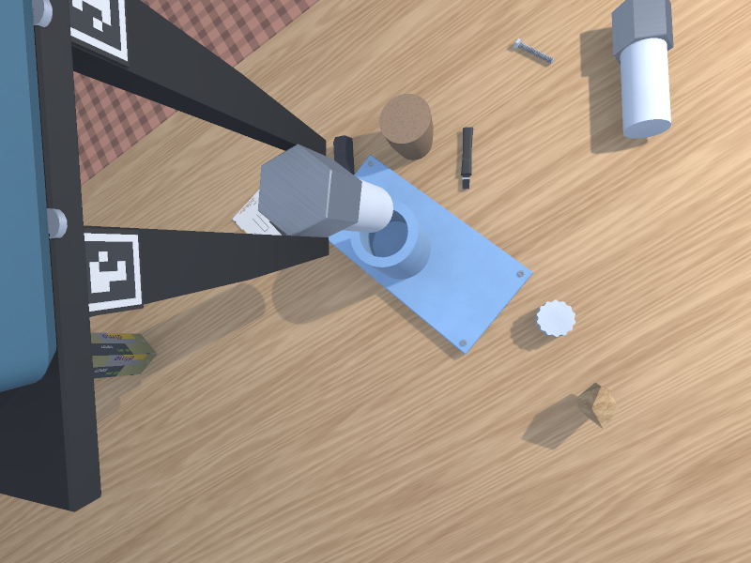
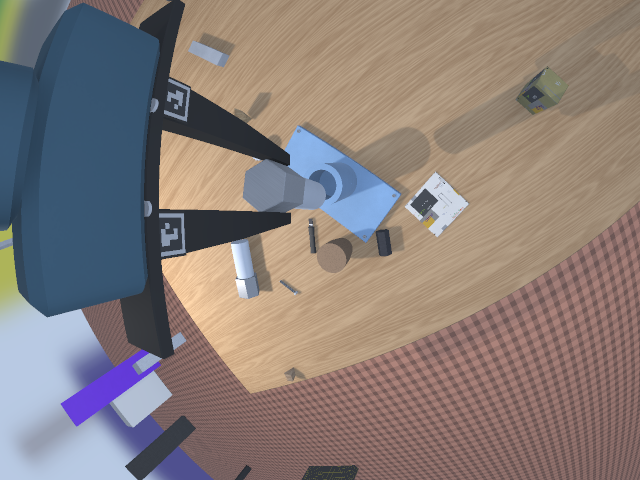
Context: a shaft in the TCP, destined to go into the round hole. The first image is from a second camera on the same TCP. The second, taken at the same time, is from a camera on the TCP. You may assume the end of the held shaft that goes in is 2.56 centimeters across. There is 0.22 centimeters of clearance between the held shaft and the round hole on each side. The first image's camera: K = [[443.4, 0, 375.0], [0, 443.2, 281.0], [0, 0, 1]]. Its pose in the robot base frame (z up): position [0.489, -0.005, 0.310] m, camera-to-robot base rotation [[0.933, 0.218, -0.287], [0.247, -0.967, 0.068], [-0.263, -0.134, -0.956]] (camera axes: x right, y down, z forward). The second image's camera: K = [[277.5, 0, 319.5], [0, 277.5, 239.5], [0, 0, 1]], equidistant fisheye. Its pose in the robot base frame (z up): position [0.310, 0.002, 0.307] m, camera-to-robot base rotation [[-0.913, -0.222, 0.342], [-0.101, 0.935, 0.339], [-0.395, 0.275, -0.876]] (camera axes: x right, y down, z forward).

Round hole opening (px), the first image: (383, 232)
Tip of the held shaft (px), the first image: (370, 209)
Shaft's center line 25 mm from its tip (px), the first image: (353, 205)
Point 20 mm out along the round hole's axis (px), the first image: (374, 224)
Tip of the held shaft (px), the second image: (312, 195)
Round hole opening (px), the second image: (321, 185)
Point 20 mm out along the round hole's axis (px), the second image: (313, 187)
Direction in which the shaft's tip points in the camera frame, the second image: [0.34, -0.07, 0.94]
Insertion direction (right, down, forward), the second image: [0.40, -0.28, 0.88]
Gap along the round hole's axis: 26 mm
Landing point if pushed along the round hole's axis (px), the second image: (323, 192)
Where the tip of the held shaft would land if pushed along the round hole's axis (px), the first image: (382, 221)
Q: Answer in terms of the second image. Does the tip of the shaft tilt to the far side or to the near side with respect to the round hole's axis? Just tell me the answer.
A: Far side
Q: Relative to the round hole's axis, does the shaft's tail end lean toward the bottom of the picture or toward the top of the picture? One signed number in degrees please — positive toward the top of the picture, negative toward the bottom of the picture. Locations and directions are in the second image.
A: 11
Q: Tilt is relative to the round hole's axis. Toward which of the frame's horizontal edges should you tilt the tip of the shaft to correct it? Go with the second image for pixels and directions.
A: Toward the top edge
